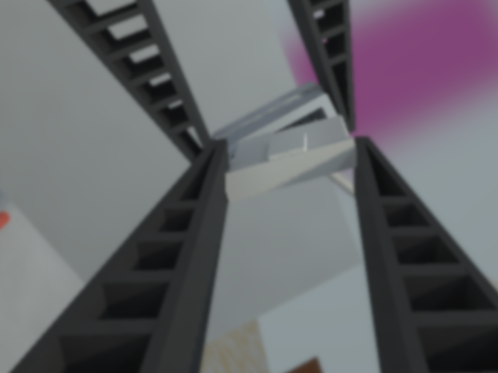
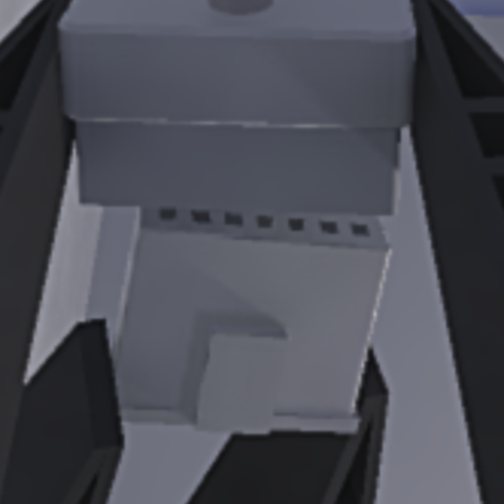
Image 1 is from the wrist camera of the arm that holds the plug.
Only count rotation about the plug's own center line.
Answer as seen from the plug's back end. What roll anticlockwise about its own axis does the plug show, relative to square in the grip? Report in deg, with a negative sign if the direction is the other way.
15
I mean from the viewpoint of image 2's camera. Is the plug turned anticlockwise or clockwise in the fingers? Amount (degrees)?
clockwise, 15°
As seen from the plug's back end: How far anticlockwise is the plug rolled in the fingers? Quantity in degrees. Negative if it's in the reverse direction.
15
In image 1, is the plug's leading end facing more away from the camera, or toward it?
away
